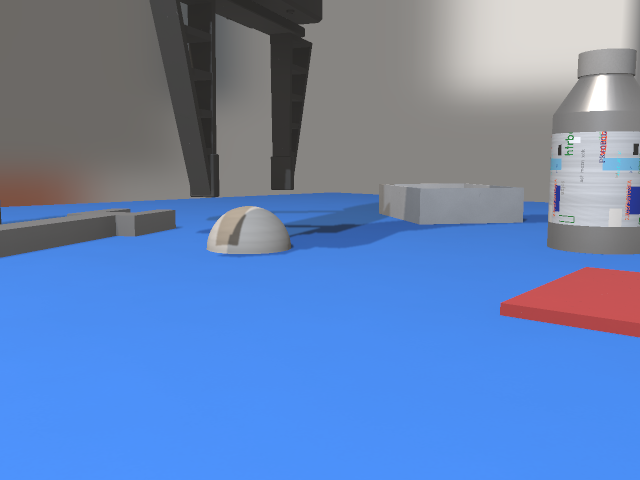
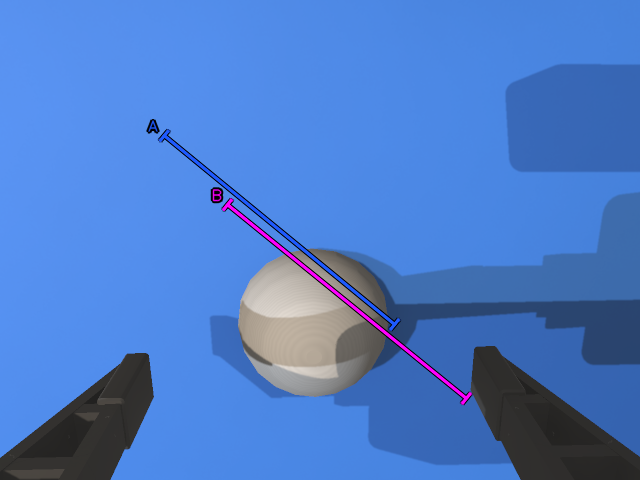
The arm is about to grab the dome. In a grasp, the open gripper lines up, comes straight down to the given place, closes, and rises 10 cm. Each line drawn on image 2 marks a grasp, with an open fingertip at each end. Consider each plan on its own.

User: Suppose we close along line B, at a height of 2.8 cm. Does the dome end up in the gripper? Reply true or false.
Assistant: false

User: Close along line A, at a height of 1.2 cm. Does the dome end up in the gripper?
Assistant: No
